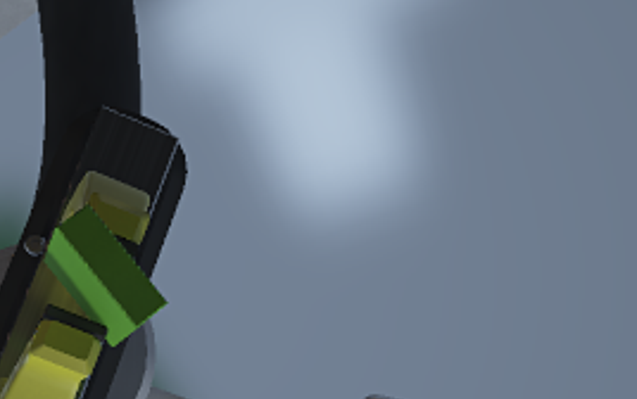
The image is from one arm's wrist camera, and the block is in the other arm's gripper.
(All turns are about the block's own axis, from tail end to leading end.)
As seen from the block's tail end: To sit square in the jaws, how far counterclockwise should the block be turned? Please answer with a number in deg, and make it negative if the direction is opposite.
-30
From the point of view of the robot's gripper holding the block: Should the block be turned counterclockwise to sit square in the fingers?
No
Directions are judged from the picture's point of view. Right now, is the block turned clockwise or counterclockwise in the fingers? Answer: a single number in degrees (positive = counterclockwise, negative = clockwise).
-30
